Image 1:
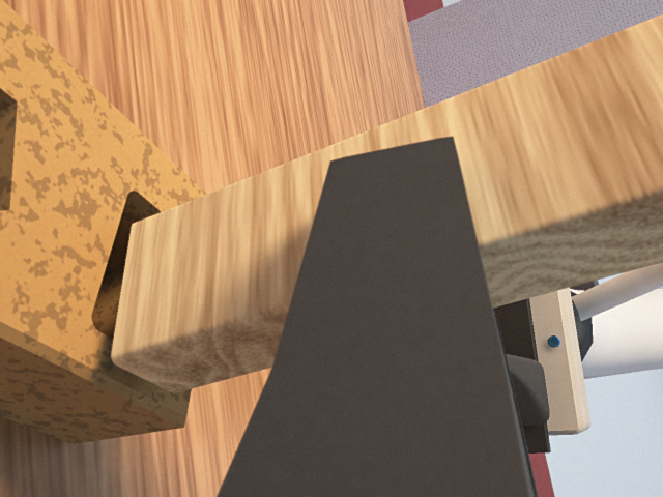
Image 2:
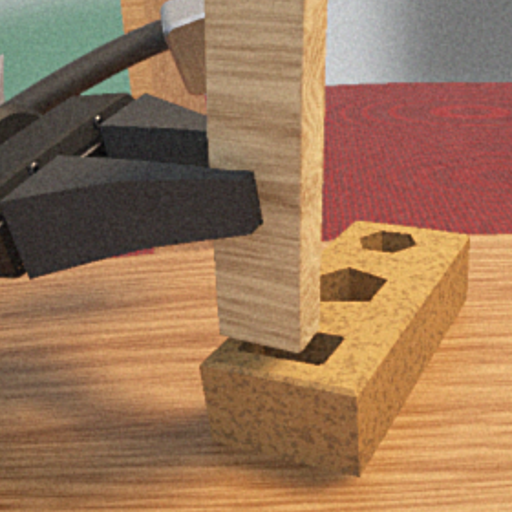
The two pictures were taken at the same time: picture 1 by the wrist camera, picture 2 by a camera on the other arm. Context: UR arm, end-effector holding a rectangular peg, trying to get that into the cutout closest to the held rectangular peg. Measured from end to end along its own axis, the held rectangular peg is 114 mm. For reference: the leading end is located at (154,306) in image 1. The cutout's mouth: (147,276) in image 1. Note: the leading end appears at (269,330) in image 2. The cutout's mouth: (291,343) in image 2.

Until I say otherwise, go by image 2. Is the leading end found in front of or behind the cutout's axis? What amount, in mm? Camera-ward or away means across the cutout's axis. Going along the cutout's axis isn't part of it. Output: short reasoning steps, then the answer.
Image 2: leading end at (269,330), cutout at (291,343)
Image 1: leading end at (154,306), cutout at (147,276)
Let g be the gap along the axis, d the offset away from image 2's camera, and s the offset to the right in image 2
s ≈ -6.3 mm
In image 2 it looks 4.7 mm out along the axis: 0.87 g + 0.5 d + 0.01 s = 4.7
In image 1 it looks -0.3 mm out along the axis: 0.76 g - 0.64 d + 0.13 s = -0.3
Solving: g = 3.5 mm, d = 3.4 mm
Final answer: behind, 3.4 mm
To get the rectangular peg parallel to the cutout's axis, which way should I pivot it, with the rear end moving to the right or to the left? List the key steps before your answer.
Leading end at (269,330)
50 mm back along its center line: (266,178)
If it were straight, that would be at (254,175)
The difference has a component of 11.7 px to the right
At about 3.58 px/mm, that's 11.7 / 3.58 = 3.3 mm
Its rear end leans asin(3.3 / 50) = 4° that way, so its leading end points to the left
Final answer: left
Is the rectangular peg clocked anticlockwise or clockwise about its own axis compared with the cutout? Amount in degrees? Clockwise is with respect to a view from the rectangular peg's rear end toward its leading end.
anticlockwise, 3°
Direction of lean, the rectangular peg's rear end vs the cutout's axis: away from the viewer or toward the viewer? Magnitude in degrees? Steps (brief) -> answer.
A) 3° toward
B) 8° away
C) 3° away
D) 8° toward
If it were straight, the rectangular peg would be seen about 61° from end-on
It's seen about 58° from end-on
Its rear end leans 61 - 58 = 3° toward the viewer, so its leading end points away from the viewer
Final answer: A
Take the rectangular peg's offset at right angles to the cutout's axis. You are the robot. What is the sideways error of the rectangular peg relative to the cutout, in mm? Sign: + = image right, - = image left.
-6.3 mm
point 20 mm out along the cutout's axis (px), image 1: (235,250)
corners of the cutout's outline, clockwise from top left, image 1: (130,185), (192,238), (164,369), (88,325)
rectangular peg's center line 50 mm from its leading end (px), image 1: (419,218)
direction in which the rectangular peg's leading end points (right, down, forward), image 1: [-0.89, 0.30, 0.34]
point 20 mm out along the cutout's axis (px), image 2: (286,285)
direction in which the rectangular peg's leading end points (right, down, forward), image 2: [-0.05, 0.78, 0.62]
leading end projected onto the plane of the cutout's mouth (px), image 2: (270,340)
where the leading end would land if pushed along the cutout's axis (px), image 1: (139,310)
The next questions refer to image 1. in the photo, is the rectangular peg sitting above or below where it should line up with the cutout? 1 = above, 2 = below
2
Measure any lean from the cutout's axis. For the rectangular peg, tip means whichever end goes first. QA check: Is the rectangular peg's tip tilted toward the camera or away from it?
The tip is tilted 4° toward the camera.
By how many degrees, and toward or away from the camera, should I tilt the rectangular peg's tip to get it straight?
4 degrees, away from the camera.
